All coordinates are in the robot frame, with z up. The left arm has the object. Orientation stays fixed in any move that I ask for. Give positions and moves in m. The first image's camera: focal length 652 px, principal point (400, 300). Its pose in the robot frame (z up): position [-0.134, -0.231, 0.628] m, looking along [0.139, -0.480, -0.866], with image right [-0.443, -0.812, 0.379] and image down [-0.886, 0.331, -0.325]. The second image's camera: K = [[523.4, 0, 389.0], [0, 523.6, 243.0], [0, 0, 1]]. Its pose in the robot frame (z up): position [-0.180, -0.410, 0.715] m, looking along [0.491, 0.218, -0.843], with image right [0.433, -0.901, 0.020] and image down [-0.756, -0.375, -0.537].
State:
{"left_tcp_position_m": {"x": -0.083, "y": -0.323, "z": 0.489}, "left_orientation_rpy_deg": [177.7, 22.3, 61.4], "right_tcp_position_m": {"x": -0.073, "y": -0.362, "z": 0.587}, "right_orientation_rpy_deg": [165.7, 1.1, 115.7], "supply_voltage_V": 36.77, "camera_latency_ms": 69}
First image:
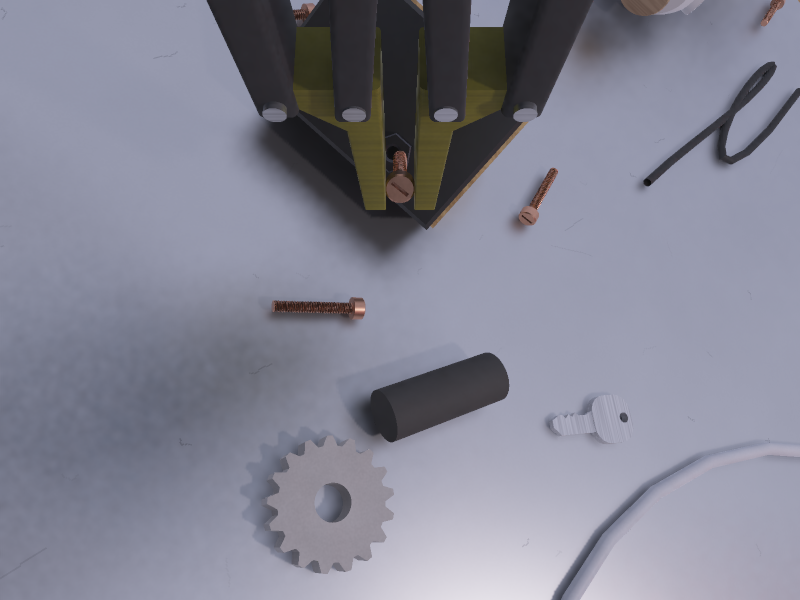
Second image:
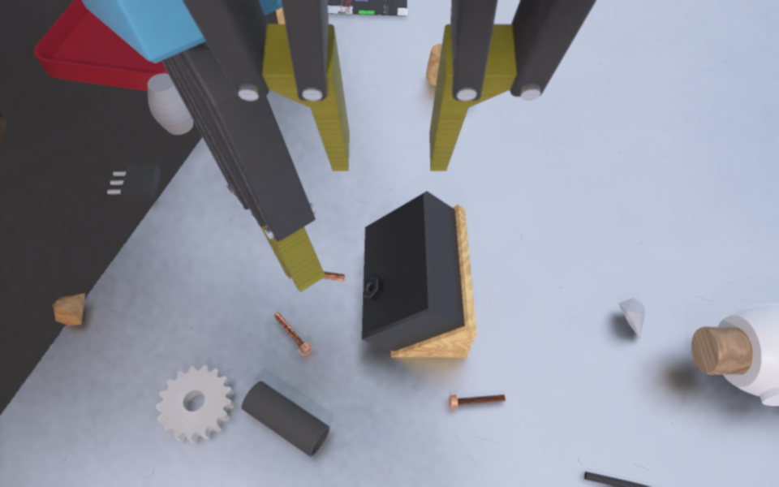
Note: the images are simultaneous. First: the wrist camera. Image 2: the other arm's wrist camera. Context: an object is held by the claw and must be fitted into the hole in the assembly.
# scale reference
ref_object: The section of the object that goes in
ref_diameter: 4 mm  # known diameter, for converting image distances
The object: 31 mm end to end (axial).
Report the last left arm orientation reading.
[177.7, 22.3, 61.4]
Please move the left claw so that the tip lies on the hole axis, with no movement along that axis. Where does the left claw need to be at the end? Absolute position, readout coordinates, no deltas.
{"x": -0.080, "y": -0.319, "z": 0.486}
